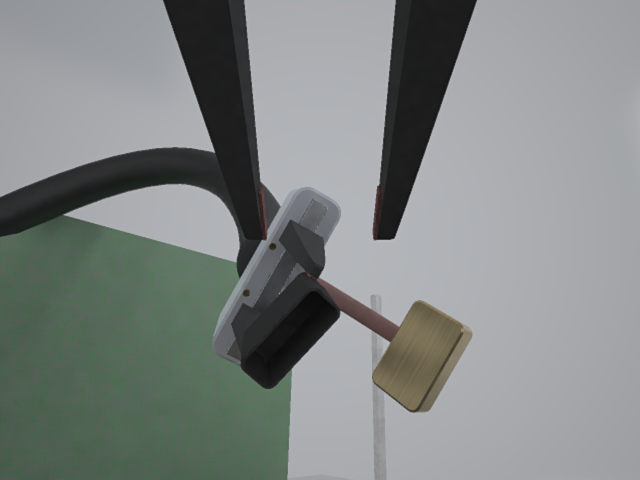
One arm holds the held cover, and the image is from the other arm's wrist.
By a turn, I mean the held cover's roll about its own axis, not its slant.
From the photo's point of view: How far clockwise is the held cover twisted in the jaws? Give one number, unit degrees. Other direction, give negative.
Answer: 14
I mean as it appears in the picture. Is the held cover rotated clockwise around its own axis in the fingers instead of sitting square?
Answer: Yes
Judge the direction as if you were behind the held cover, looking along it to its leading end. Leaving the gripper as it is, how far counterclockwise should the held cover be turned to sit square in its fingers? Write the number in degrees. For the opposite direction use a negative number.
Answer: -14
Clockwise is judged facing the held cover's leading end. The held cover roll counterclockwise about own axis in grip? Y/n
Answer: No
